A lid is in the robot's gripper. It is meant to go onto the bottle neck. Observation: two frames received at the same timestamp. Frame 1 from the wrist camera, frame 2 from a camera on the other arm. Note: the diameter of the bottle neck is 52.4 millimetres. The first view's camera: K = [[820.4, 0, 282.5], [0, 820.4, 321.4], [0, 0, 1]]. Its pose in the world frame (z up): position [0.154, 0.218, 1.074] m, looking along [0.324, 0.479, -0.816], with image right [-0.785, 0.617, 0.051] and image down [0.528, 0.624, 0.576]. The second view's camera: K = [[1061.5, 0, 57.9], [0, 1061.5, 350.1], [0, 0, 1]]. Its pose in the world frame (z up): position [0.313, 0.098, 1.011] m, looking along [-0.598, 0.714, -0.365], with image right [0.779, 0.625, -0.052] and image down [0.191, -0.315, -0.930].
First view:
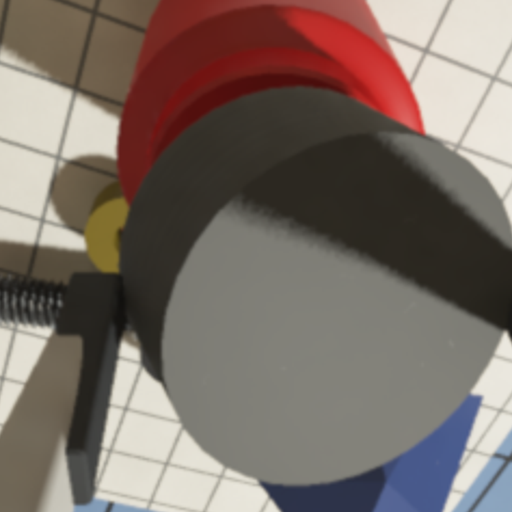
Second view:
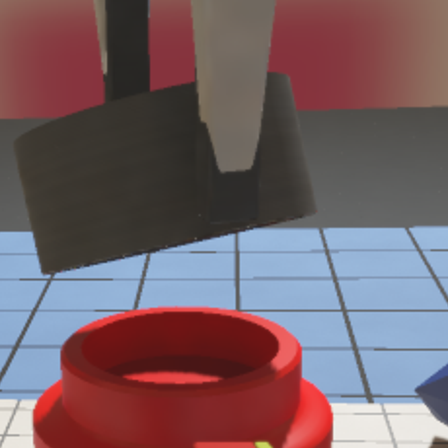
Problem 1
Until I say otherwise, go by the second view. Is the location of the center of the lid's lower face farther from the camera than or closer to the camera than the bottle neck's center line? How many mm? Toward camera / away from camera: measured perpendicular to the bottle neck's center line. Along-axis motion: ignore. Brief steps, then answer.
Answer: The second view: leading end at [177, 245], bottle neck at [179, 344]
The first view: leading end at [282, 254], bottle neck at [275, 197]
Let g be the gap along the axis, d the offset away from the second view's camera, and s the offset to the right in the second view
s ≈ -0.1 mm
In the second view it looks 20.9 mm out along the axis: 0.93 g + 0.36 d = 20.9
In the first view it looks 0.3 mm across the axis (right is positive): 0.92 d - 0.4 s = 0.3
Solving: g = 22.4 mm, d = 0.3 mm
Answer: 0.3 mm farther
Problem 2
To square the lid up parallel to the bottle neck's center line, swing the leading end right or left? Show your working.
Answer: Leading end at [177, 245]
20 mm back along its center line: [157, 151]
If it were straight, that would be at [176, 150]
The difference has a component of 19.4 px left
At about 4.86 px/mm, that's 19.4 / 4.86 = 4.0 mm
Its back end leans asin(4.0 / 20) = 12° that way, so its leading end points right
Answer: left
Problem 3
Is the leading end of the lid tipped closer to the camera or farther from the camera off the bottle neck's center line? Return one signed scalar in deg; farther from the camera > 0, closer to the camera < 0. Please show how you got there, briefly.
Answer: If it were straight, the lid would be seen about 74° from end-on
It's seen about 91° from end-on
Its back end leans 91 - 74 = 17° farther from the camera, so its leading end points closer to the camera
Answer: -17
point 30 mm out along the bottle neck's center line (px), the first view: [283, 277]
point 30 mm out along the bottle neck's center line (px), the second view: [177, 209]
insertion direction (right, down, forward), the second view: [0.05, 0.93, 0.36]
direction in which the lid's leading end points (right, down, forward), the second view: [0.22, 0.97, 0.06]
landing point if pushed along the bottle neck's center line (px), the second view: [178, 343]
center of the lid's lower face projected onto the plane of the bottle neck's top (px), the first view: [276, 197]
